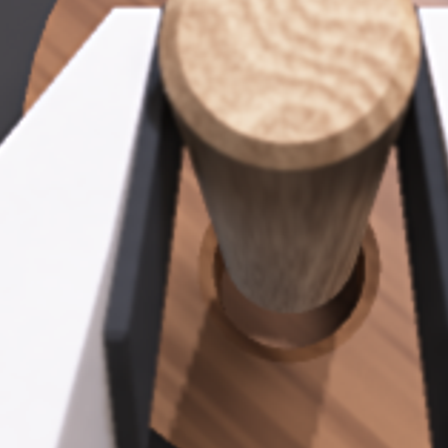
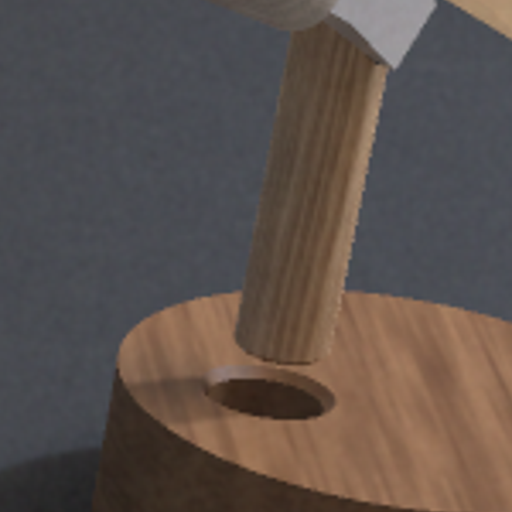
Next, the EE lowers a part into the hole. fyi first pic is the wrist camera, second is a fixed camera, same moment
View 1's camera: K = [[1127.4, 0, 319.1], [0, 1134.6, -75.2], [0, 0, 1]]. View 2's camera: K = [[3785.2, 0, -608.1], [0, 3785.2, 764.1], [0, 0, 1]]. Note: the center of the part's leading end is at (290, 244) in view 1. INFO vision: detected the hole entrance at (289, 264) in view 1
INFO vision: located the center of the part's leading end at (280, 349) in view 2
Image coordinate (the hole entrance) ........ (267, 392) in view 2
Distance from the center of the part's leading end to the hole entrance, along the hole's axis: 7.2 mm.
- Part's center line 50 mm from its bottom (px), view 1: (289, 129)
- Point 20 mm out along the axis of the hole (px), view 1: (289, 235)
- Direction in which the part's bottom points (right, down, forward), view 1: [-0.02, 0.43, 0.90]
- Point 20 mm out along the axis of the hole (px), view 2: (289, 277)
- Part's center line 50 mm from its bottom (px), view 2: (338, 53)
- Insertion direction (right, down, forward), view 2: [-0.07, 0.87, 0.49]
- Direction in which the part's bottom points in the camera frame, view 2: [-0.07, 0.87, 0.49]
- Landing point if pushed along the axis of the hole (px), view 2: (272, 390)
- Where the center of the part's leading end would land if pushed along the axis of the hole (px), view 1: (289, 254)

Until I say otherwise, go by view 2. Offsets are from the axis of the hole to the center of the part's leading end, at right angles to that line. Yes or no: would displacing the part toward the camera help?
Yes

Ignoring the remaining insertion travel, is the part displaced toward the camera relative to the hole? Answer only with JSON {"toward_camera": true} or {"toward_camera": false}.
{"toward_camera": false}

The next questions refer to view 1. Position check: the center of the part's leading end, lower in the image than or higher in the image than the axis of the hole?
Higher
